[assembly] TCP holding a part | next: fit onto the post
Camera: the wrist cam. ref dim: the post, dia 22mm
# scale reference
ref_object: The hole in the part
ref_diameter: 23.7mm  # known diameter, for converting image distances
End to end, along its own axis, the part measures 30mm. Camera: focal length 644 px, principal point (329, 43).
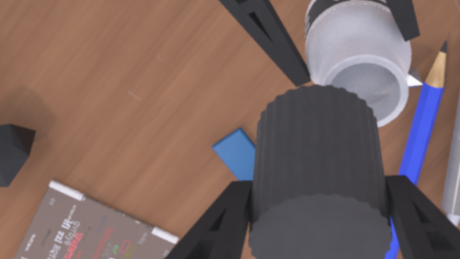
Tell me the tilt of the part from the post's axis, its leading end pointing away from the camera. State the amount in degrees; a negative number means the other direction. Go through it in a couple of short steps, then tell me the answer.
Leading end at (317, 130)
30 mm back along its center line: (320, 240)
If it were straight, that would be at (320, 225)
The difference has a component of 16.3 px away from the camera
At about 3.93 px/mm, that's 16.3 / 3.93 = 4.1 mm
Its back end leans asin(4.1 / 30) = 8° that way, so its leading end points toward the camera
=> -8
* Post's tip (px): (364, 94)
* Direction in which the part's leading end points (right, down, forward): [-0.04, -0.59, 0.81]
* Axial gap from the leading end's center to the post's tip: 13.2 mm
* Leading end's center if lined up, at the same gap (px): (369, 125)
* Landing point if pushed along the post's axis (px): (316, 98)
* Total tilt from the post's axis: 8°
